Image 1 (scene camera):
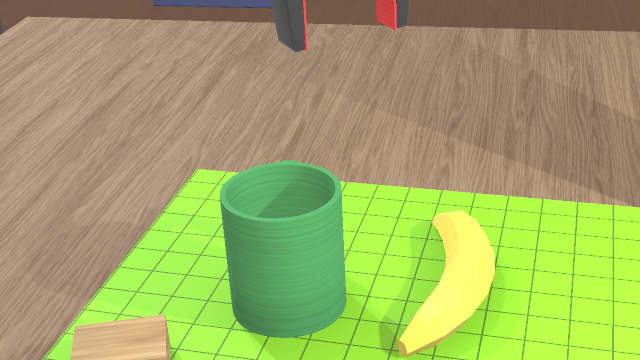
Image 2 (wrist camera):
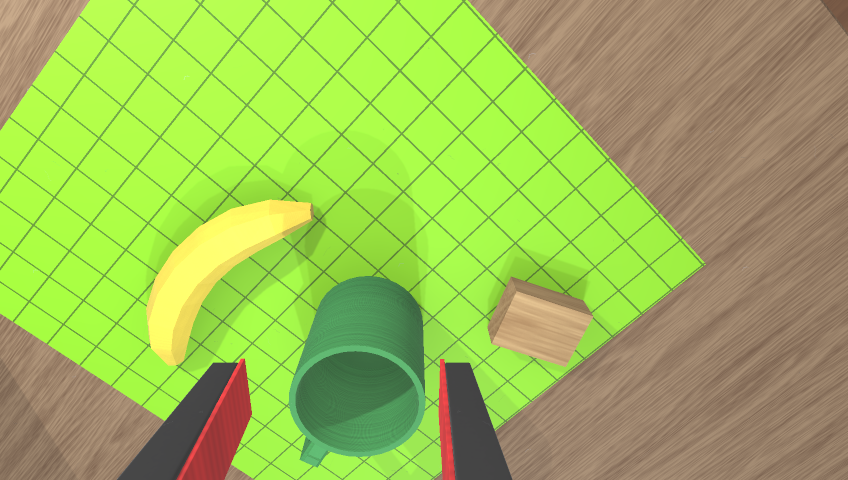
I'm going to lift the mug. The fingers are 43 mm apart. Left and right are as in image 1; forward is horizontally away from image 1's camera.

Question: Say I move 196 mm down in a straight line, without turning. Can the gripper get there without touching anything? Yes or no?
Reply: Yes
